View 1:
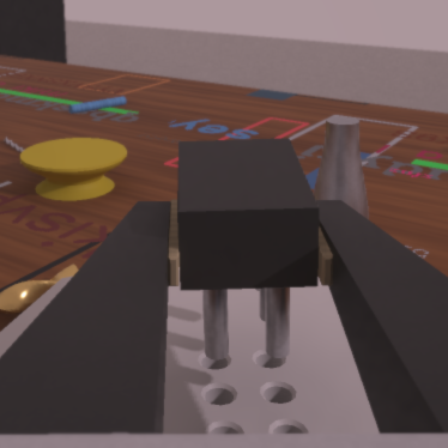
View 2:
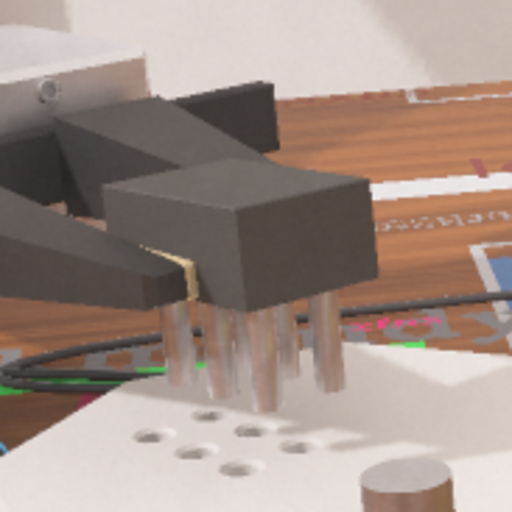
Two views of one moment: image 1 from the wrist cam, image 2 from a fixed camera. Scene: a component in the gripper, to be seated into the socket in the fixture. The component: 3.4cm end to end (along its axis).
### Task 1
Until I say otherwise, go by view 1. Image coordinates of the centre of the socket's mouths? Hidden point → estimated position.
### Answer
[248, 392]

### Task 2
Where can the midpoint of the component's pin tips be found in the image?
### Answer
[242, 317]

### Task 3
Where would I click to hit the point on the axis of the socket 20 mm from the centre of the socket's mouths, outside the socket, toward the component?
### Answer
[249, 302]

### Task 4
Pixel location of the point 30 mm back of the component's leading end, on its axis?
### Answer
[240, 186]

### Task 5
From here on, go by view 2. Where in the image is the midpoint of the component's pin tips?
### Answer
[256, 385]

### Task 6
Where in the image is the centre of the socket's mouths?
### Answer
[226, 440]

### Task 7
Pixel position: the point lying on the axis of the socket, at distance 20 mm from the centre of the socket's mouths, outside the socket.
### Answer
[214, 325]

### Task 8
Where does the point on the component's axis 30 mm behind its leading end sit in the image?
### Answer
[236, 203]

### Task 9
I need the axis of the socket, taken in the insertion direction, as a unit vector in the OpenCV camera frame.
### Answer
[0.05, 0.95, 0.29]

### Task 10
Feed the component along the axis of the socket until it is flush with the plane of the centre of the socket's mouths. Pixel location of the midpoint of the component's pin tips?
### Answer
[263, 452]

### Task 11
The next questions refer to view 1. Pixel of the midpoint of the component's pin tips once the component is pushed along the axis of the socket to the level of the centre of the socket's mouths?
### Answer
[242, 366]

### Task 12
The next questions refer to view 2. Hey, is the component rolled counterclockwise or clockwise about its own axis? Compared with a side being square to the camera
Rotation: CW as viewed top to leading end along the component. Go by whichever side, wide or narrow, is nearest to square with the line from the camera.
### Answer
counterclockwise

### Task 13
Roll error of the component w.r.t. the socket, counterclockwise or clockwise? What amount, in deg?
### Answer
clockwise, 2°

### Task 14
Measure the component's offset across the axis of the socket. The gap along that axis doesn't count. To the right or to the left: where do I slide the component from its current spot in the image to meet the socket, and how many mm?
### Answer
To the left, 5.6 mm

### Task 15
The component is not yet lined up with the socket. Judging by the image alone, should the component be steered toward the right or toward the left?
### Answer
Toward the left

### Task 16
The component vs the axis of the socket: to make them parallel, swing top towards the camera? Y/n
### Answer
yes

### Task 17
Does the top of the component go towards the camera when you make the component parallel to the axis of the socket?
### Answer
yes

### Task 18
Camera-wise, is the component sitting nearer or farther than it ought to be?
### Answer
nearer

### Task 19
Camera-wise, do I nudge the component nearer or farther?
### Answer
farther

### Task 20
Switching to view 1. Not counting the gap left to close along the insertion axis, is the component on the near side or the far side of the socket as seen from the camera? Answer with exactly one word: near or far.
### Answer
far

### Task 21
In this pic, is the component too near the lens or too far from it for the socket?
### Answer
Too far
